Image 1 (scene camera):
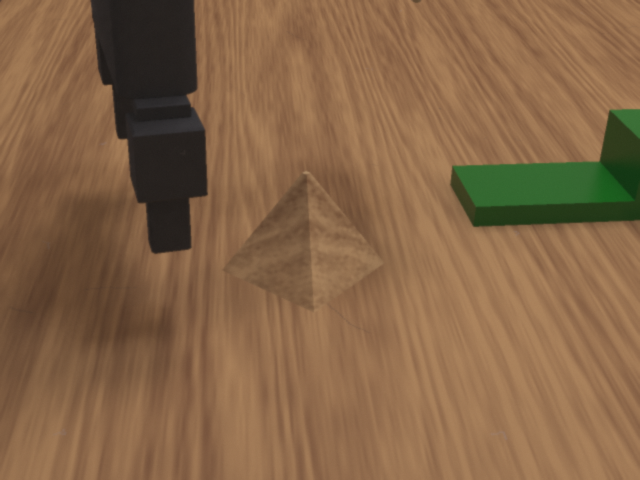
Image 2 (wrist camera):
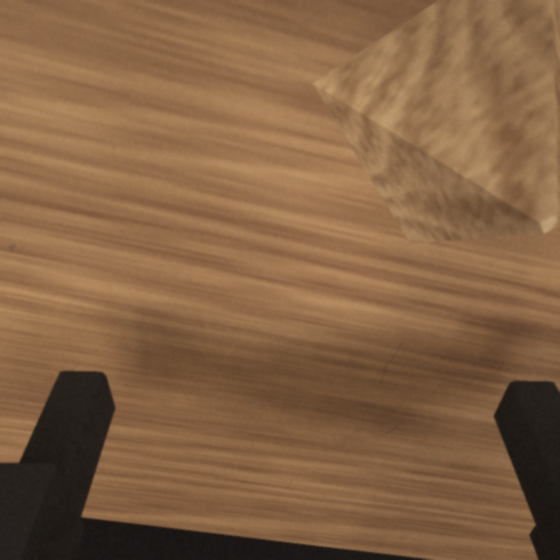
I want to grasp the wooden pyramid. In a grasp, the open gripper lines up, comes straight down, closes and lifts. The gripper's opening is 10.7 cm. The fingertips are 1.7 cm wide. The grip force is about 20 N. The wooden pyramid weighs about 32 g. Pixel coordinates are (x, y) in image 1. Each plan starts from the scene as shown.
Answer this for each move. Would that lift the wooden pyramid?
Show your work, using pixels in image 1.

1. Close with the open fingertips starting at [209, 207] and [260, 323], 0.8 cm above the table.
Way in: clear.
The fingers overlap it by 0.9 cm from their tips.
They meet a corner or a slope.
That's too steep for friction to hold.
Answer: No.

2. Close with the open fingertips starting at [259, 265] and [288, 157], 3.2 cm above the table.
Way in: clear.
The fingers overlap it by 1.2 cm from their tips.
They meet a corner or a slope.
That's too steep for friction to hold.
Answer: No.
